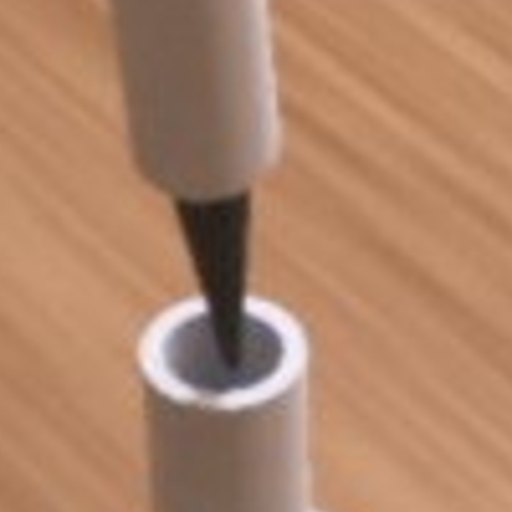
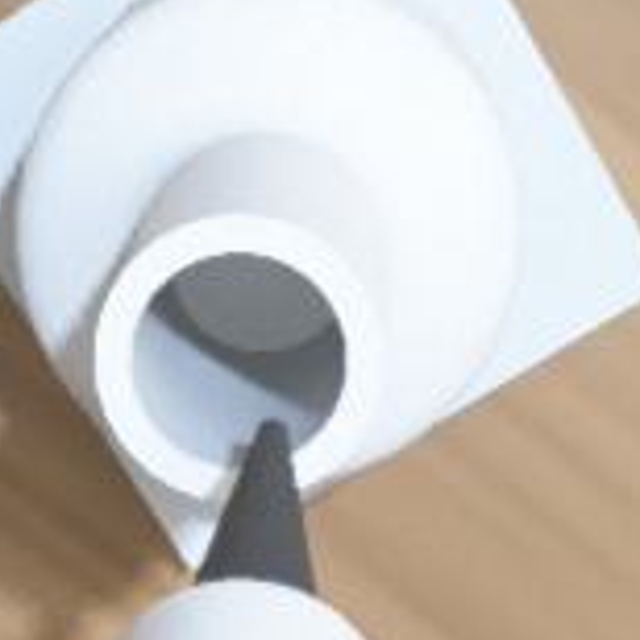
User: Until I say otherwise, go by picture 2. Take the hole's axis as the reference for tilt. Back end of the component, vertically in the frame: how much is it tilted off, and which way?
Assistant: 10°, down
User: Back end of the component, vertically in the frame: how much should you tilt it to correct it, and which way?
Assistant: 10°, up
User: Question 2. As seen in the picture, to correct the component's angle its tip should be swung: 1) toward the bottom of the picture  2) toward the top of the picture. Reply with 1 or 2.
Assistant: 1
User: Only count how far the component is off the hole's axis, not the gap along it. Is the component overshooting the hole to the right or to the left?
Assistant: right
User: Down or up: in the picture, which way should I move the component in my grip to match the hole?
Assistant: up
